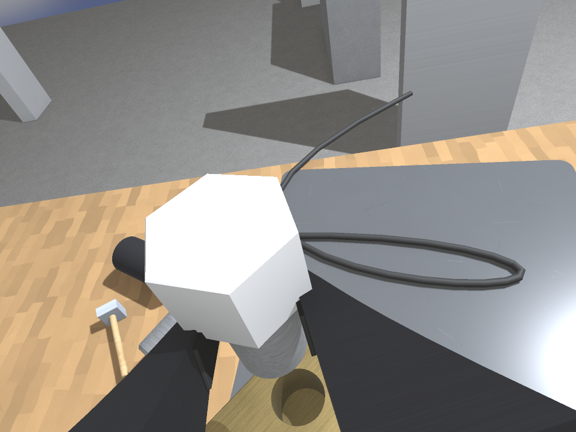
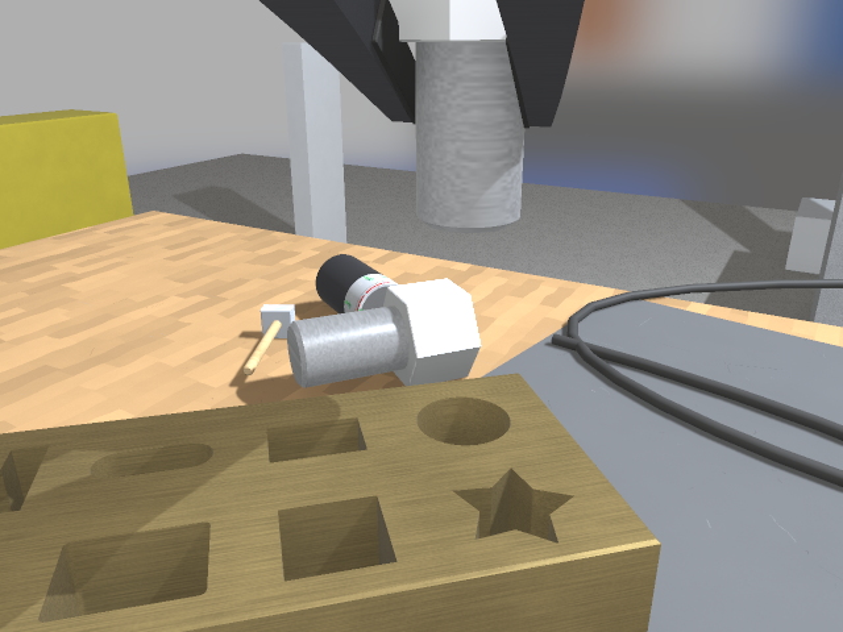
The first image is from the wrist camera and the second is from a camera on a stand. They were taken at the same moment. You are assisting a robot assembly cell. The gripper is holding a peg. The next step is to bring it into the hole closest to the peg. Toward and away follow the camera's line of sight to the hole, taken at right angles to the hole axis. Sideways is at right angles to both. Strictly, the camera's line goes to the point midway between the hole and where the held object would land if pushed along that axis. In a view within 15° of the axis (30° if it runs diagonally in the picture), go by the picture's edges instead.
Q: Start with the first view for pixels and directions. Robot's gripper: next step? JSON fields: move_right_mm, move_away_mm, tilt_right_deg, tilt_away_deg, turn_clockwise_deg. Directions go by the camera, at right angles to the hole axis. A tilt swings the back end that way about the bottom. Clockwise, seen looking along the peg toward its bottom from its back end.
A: {"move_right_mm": 0.0, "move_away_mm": 0.0, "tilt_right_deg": 0, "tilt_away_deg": 0, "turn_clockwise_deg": 0}
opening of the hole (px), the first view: (297, 396)
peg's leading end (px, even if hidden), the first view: (273, 345)
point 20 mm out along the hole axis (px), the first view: (291, 383)
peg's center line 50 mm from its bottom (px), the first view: (244, 283)
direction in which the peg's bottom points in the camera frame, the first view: [0.18, 0.67, 0.72]
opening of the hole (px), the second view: (463, 419)
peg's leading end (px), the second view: (467, 221)
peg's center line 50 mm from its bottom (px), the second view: (472, 40)
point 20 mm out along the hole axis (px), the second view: (464, 365)
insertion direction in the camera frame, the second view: [0.00, 0.93, 0.38]
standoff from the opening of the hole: 67.8 mm
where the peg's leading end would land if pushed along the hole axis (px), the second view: (463, 419)
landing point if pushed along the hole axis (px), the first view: (297, 396)
